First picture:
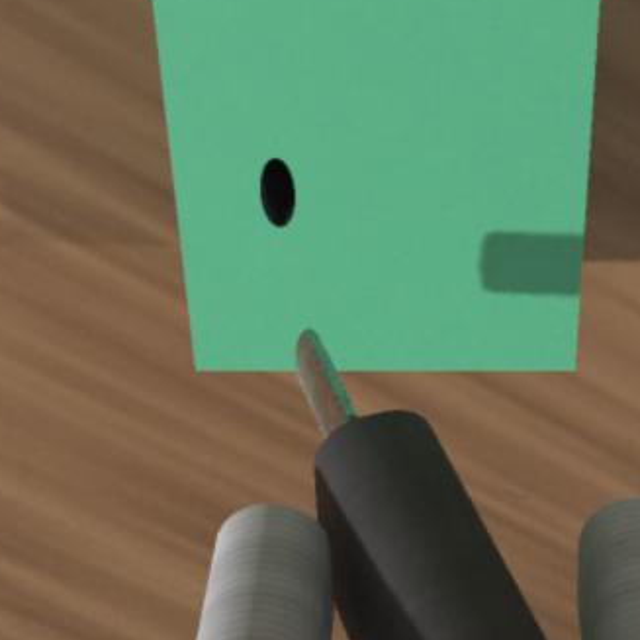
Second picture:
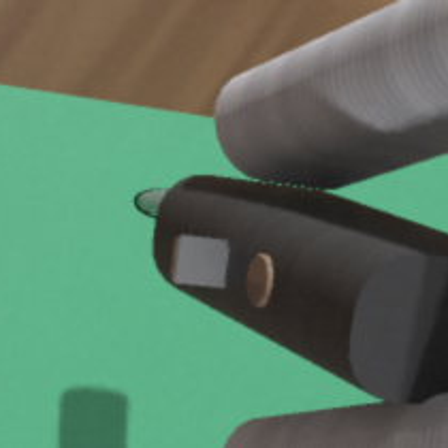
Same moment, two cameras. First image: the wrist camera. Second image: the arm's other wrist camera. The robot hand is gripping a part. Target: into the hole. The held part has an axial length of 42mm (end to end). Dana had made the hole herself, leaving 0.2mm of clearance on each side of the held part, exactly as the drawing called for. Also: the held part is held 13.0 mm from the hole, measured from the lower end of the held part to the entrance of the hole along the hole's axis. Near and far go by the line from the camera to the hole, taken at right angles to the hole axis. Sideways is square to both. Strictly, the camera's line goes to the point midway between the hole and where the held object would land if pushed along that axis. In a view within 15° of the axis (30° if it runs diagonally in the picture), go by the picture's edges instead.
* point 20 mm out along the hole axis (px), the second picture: [283, 151]
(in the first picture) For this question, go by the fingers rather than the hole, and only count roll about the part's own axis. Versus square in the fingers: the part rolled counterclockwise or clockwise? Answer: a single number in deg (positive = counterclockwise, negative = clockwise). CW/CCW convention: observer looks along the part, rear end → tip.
-1.5
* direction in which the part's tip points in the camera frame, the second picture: [-0.47, -0.34, 0.81]
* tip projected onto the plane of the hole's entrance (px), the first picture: [321, 253]
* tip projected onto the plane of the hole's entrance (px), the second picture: [105, 235]
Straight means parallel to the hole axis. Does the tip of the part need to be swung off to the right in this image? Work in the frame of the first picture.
Yes.
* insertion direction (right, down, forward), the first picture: [0.00, -0.57, 0.82]
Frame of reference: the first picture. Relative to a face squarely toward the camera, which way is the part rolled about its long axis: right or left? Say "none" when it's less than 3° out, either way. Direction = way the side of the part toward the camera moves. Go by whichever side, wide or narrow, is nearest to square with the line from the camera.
right
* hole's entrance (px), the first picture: [277, 193]
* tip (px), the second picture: [172, 204]
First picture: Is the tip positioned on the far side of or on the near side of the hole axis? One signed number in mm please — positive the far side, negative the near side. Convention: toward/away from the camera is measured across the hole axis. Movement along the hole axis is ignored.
4.7
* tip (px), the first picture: [309, 358]
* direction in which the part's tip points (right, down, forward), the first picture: [-0.34, -0.54, 0.77]
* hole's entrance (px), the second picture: [168, 205]
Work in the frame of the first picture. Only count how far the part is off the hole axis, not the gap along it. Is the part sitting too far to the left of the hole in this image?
No
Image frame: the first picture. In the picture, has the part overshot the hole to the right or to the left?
It has overshot to the right.
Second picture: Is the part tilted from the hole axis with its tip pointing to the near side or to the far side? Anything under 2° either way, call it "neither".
far side
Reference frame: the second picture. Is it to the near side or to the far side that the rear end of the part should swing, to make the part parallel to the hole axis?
far side
